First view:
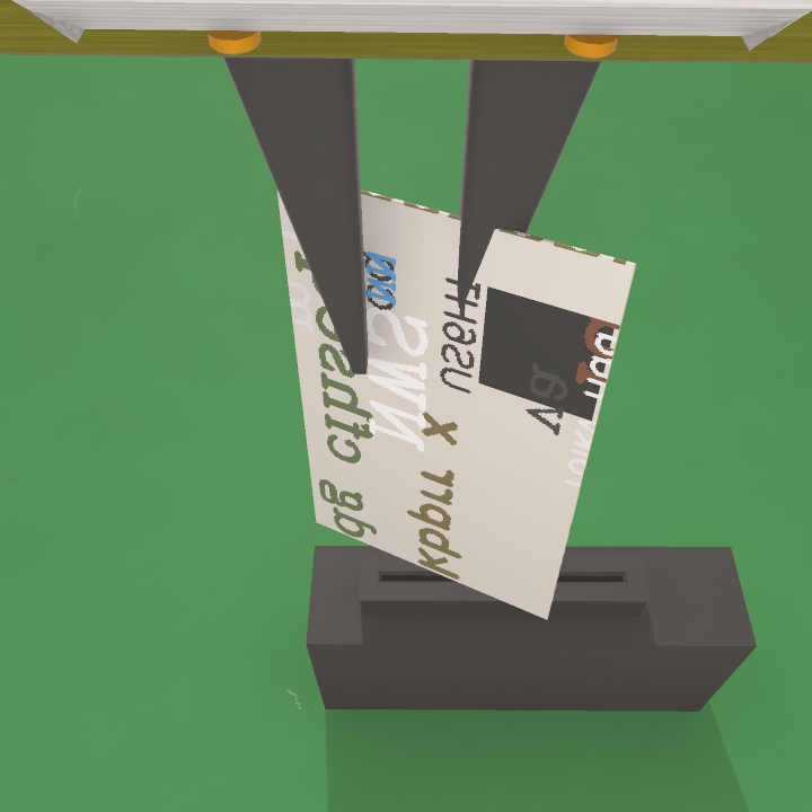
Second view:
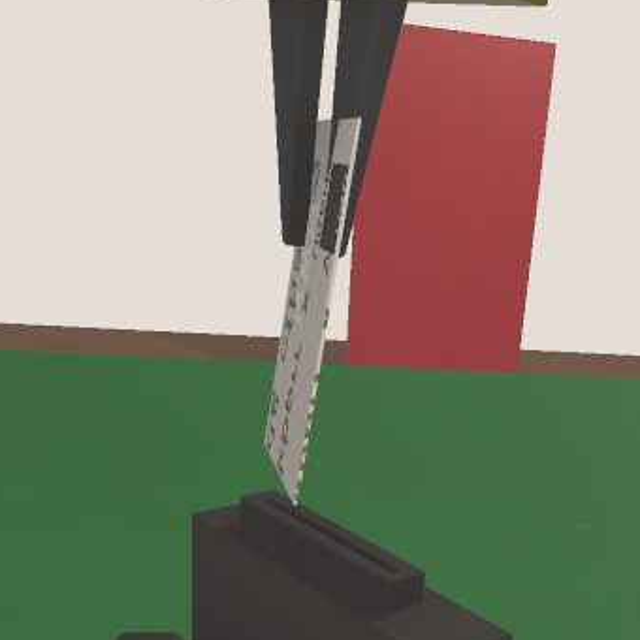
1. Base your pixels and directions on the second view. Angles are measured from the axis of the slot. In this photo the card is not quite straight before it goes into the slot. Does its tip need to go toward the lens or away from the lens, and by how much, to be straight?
Away from the lens, 4°
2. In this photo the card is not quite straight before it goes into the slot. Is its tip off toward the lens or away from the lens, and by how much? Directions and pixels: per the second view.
Toward the lens, 4°
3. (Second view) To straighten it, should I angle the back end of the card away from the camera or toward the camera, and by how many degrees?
Toward the camera, 4 degrees
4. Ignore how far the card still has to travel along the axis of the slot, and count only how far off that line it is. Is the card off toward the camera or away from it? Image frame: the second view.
away
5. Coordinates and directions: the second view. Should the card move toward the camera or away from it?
toward
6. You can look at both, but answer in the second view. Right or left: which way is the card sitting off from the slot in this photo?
left
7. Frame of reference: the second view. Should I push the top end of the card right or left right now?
Left
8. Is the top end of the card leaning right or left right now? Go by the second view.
Right
